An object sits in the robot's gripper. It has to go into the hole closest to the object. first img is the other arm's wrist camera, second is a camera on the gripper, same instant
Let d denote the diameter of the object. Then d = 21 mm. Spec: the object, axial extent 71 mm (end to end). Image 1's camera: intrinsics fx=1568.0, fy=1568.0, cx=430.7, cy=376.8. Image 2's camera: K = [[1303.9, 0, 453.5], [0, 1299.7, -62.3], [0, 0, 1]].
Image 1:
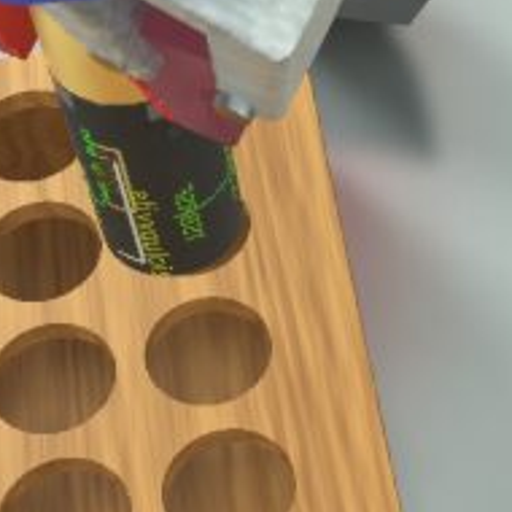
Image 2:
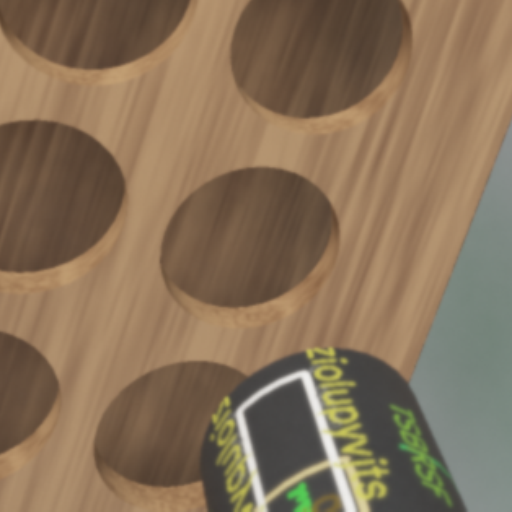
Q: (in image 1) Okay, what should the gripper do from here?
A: It's lined up and straight, so guide it straight in.
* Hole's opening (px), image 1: (208, 350)
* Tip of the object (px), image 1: (173, 219)
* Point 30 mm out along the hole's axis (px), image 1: (181, 247)
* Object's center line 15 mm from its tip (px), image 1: (156, 156)
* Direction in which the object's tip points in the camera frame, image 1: [0.01, 0.50, 0.86]
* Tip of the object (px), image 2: (312, 443)
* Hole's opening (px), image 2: (251, 248)
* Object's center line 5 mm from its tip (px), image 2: (323, 478)
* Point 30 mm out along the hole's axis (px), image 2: (299, 399)
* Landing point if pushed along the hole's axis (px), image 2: (250, 247)
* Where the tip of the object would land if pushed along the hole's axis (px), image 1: (207, 349)
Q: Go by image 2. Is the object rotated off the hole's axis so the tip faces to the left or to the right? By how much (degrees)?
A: 0°
